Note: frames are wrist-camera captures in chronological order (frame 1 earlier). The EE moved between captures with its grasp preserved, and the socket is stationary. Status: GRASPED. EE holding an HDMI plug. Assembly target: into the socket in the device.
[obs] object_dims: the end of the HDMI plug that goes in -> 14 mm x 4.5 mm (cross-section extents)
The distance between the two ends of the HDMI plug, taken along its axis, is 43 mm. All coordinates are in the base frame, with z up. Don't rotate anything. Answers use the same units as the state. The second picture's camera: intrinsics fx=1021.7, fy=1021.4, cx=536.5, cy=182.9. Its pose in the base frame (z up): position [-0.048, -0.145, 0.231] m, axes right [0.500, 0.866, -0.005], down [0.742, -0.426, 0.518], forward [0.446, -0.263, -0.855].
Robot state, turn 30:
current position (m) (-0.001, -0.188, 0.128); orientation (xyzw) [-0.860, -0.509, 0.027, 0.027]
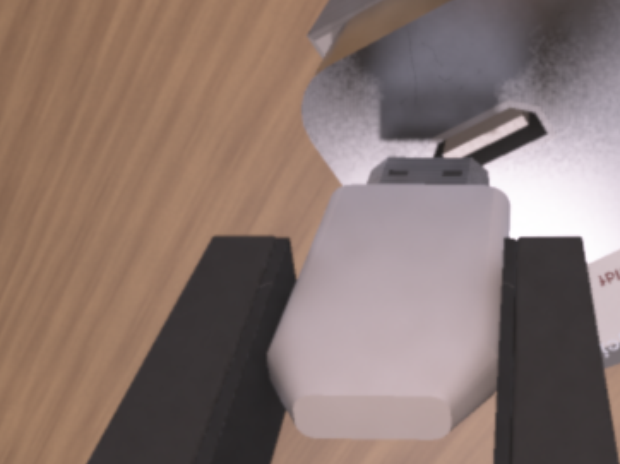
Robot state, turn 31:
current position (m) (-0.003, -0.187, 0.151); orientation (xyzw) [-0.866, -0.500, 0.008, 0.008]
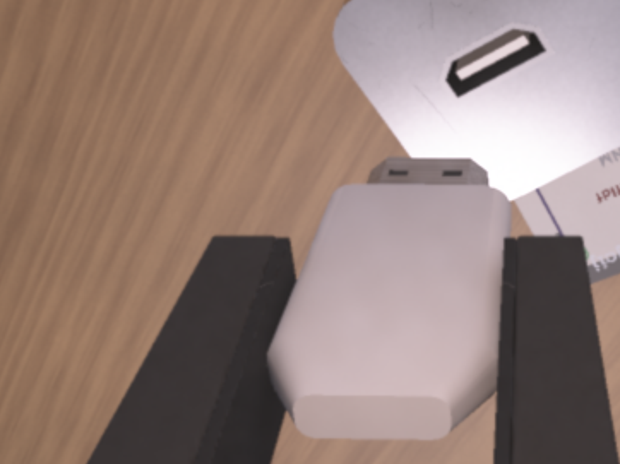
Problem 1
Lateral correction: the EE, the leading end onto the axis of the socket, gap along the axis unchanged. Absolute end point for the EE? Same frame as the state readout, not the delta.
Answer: (-0.002, -0.181, 0.151)

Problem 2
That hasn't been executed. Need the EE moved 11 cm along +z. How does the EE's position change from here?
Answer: (0.000, 0.000, 0.110)

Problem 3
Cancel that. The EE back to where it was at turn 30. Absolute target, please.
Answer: (-0.001, -0.188, 0.128)
